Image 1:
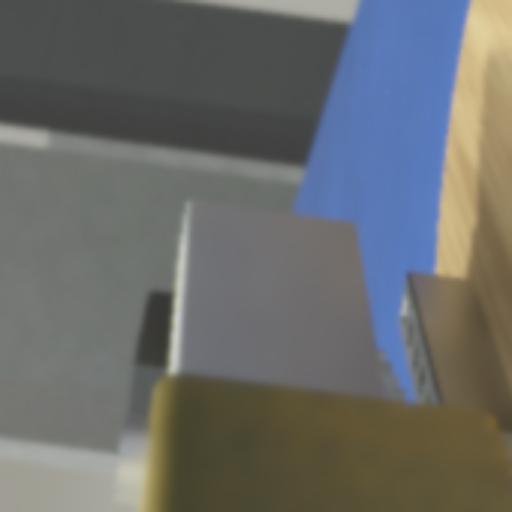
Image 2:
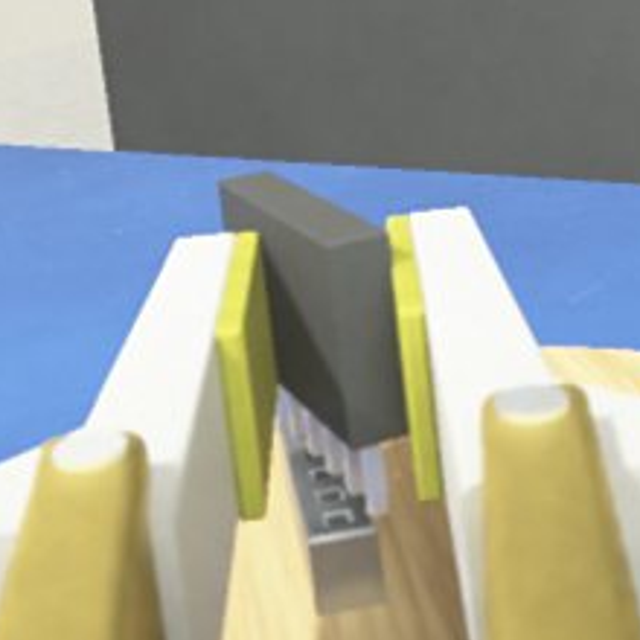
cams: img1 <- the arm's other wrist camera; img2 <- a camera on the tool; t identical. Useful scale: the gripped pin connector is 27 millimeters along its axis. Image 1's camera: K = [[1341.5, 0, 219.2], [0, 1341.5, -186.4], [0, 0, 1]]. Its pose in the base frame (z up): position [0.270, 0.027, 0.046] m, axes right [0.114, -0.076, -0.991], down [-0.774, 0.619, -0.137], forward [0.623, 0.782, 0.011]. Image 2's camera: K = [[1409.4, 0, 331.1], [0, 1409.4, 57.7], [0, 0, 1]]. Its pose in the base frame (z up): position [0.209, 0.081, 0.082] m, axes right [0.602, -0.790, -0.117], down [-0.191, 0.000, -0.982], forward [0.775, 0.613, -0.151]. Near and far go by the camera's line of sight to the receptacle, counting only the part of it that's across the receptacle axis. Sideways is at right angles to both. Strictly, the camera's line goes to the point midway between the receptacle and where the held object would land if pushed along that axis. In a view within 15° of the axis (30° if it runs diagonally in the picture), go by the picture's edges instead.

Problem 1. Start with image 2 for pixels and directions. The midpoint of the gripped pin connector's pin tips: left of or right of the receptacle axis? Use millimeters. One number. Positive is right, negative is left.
0.7
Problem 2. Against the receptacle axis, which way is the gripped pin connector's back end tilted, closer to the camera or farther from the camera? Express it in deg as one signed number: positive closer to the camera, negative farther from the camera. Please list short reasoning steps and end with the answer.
If it were straight, the gripped pin connector would be seen about 65° from end-on
It's seen about 65° from end-on
Its back end leans 65 - 65 = 0°
So: 0
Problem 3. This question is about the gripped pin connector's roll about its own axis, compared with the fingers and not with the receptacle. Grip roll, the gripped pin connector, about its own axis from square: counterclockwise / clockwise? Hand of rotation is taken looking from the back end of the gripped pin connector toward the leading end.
counterclockwise
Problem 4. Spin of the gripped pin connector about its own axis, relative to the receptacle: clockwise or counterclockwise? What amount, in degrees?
counterclockwise, 14°
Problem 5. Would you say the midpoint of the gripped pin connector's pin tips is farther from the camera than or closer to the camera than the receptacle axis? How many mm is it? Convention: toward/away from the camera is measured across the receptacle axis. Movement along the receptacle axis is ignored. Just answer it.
closer, 5.5 mm
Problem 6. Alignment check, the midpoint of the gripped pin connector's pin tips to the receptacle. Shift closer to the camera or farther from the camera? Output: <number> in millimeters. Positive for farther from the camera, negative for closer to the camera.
5.5
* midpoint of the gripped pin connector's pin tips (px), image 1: (401, 391)
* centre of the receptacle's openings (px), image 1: (418, 368)
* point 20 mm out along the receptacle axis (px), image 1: (229, 341)
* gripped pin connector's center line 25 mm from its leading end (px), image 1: (155, 356)
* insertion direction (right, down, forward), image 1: [0.99, 0.14, -0.01]
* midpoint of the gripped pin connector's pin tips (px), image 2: (327, 461)
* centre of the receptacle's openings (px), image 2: (320, 462)
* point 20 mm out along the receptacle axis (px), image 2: (297, 278)
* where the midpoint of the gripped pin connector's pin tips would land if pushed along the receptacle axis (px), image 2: (329, 484)
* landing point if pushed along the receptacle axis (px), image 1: (425, 394)
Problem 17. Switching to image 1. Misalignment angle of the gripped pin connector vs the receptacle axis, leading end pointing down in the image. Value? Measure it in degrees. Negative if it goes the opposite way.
0
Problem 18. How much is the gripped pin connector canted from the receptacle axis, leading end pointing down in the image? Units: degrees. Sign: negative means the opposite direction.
0
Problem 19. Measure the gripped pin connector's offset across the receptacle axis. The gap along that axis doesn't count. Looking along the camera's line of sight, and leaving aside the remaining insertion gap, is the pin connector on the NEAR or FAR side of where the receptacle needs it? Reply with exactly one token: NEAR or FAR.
NEAR
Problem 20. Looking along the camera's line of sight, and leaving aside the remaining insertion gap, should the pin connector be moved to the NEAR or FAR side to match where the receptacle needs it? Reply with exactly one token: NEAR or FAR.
FAR
